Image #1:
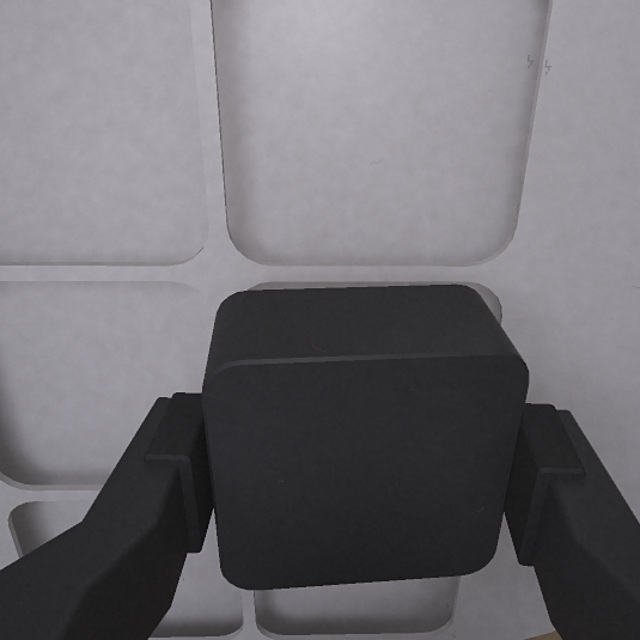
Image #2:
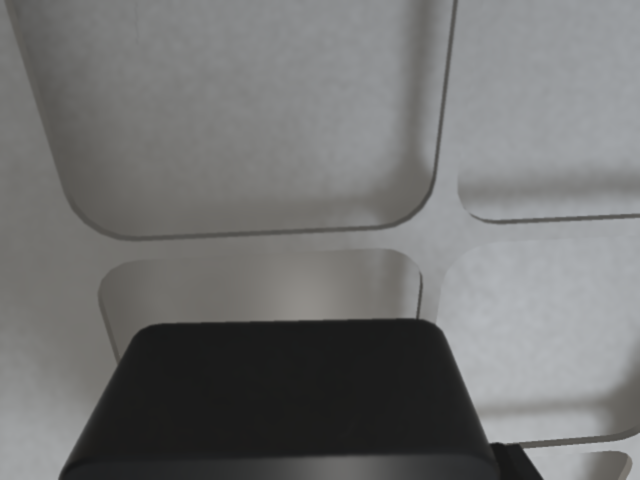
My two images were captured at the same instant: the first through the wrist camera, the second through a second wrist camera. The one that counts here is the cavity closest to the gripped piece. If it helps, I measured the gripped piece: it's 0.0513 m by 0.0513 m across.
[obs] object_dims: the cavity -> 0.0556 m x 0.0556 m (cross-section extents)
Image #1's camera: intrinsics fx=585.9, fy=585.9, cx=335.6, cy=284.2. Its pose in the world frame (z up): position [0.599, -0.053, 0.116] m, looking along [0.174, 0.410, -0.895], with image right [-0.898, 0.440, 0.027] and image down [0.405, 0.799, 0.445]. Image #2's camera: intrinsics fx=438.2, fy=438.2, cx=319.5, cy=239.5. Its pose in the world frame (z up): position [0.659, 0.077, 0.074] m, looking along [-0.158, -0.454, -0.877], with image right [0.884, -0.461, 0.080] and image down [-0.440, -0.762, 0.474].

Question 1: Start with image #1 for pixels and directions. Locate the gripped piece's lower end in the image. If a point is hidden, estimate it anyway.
(350, 397)

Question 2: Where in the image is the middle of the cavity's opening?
(365, 394)

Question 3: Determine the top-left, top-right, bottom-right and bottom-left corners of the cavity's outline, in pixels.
(230, 281), (508, 281), (475, 486), (245, 488)

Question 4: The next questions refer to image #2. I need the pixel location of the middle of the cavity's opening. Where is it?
(271, 378)

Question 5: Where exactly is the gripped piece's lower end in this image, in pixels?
(294, 429)

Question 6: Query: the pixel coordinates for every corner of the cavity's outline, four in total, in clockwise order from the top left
(85, 262), (428, 245), (402, 458), (152, 478)

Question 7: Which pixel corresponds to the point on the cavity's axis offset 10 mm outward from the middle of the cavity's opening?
(270, 421)

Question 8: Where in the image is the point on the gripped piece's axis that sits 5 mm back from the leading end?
(293, 454)

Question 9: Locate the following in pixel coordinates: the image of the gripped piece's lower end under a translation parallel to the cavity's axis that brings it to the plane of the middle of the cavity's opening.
(293, 395)

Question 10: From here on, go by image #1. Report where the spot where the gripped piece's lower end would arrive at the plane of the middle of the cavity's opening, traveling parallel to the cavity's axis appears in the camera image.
(348, 375)

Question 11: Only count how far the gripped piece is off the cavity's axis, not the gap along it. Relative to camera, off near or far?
Near

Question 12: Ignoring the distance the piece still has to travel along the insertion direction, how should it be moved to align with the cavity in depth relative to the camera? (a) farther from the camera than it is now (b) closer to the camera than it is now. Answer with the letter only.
a

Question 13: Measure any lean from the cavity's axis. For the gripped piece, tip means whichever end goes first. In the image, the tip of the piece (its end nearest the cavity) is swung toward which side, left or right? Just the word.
left

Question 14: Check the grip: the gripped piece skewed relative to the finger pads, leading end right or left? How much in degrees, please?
left, 7.0°

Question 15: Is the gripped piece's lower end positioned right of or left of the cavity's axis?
left

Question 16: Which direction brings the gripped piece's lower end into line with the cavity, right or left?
right

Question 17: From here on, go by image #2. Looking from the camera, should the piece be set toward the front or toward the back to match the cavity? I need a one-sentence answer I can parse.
It should be set toward the front.

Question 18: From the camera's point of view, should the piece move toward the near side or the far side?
Toward the near side.

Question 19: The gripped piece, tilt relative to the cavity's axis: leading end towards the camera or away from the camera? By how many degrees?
0.0°

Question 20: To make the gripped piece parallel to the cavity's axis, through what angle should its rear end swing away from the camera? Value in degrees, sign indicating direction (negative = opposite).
0.0
